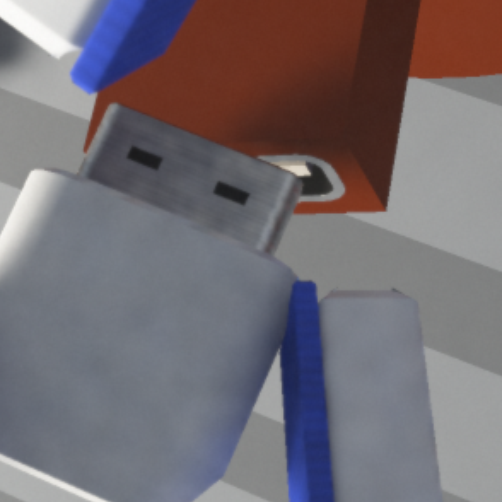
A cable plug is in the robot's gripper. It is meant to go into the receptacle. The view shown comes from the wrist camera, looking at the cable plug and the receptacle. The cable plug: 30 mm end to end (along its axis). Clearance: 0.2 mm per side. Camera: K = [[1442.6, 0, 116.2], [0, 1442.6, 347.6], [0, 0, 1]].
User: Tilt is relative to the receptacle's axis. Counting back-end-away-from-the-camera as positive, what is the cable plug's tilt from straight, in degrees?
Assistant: 11 degrees
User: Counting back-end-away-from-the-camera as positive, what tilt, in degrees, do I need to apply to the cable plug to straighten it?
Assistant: -11 degrees
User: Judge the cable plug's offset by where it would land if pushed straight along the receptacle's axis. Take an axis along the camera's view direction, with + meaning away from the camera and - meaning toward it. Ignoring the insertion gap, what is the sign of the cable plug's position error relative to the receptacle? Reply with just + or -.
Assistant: -
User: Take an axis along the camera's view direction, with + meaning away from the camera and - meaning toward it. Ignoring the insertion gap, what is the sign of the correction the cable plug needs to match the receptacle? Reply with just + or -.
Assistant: +
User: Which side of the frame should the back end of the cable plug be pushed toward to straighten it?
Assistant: Right
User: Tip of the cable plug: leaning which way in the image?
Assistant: Right
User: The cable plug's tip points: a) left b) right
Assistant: b
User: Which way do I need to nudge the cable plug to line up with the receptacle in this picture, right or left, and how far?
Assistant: Right, 2.9 mm
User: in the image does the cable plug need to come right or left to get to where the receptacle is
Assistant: right
